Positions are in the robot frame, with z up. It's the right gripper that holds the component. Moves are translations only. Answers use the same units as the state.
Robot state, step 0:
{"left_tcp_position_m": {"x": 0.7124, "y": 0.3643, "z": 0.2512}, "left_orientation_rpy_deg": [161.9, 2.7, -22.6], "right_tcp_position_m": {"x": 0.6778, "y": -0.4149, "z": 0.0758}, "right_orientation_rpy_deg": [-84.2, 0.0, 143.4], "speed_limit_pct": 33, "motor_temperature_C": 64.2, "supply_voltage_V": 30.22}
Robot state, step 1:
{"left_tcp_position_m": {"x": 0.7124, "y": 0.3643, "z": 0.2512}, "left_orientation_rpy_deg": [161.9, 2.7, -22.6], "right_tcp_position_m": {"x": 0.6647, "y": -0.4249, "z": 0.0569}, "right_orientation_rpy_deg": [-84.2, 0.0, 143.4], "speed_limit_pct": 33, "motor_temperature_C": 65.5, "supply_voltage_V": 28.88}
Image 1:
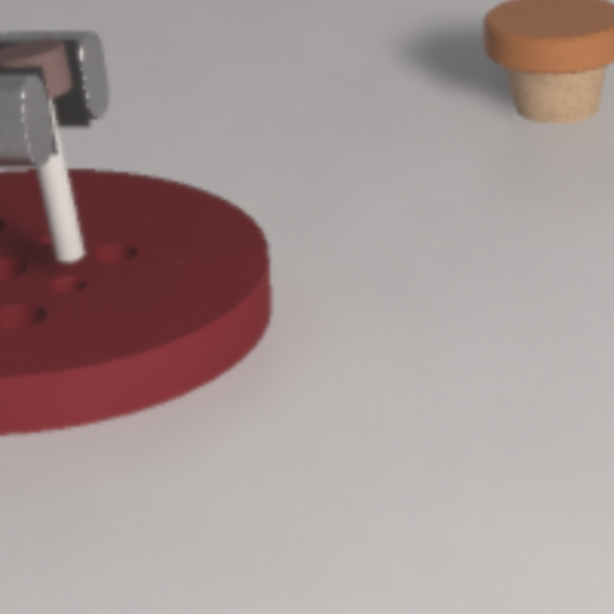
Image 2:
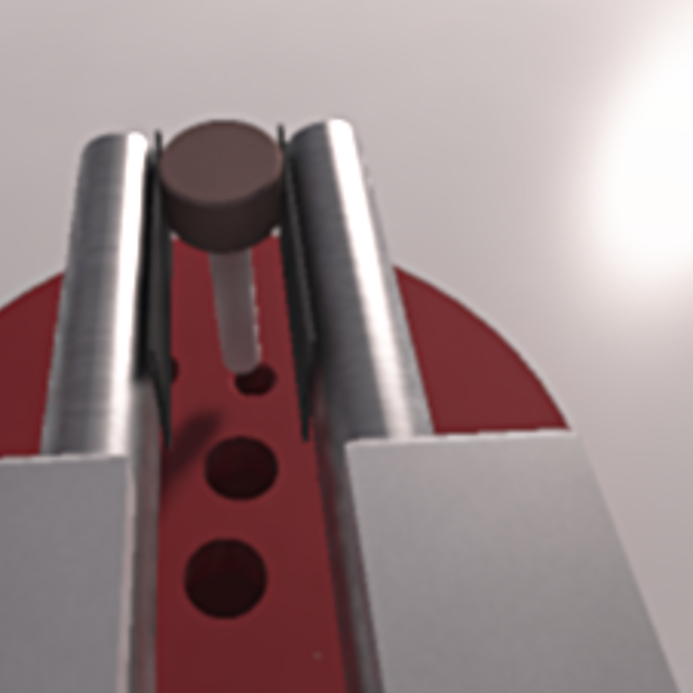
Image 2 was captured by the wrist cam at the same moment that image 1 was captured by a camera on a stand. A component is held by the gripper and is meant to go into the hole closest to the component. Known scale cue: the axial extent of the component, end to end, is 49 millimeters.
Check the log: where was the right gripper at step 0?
{"x": 0.6778, "y": -0.4149, "z": 0.0758}
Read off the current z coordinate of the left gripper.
0.2512
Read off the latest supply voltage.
28.88 V
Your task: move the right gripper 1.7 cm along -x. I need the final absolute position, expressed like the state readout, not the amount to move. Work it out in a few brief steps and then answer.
Now at {"x": 0.6647, "y": -0.4249, "z": 0.0569}
Move by {"x": -0.0170, "y": 0.0000, "z": 0.0000}
x: 0.6647 - 0.0170 = 0.6477
y: -0.4249 + 0.0000 = -0.4249
z: 0.0569 + 0.0000 = 0.0569
So: {"x": 0.6477, "y": -0.4249, "z": 0.0569}
